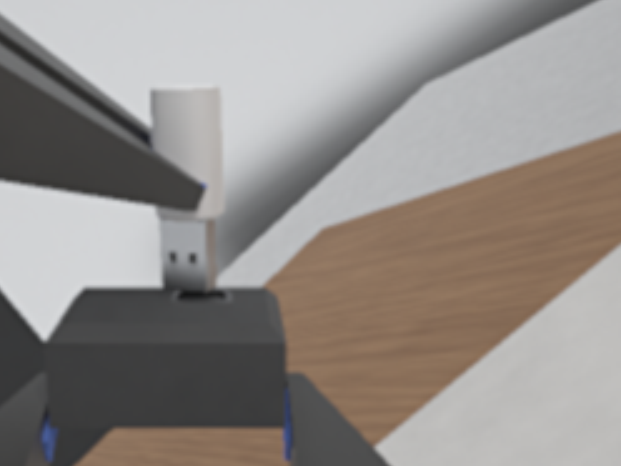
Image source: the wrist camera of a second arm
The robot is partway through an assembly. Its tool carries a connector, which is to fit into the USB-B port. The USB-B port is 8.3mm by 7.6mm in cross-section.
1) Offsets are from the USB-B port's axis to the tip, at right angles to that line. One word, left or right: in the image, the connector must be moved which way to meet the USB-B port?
right
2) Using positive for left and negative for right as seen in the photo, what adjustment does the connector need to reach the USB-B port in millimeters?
-1.5 mm
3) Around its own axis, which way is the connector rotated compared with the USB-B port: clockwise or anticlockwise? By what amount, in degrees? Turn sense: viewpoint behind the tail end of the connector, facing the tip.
clockwise, 20 degrees
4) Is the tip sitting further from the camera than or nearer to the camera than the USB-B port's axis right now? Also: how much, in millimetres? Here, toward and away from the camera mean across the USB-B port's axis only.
further, 0.1 mm
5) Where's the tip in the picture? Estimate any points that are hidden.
(192, 285)
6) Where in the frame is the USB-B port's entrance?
(201, 294)
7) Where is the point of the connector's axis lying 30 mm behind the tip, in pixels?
(186, 102)
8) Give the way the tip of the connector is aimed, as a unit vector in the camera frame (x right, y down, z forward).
[0.02, 0.95, 0.31]
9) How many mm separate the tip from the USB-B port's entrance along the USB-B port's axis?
1.5 mm
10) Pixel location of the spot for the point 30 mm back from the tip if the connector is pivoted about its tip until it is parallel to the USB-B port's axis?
(190, 102)
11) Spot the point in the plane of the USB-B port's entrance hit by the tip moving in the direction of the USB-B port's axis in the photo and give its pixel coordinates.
(193, 294)
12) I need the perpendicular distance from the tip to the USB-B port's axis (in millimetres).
1.5 mm
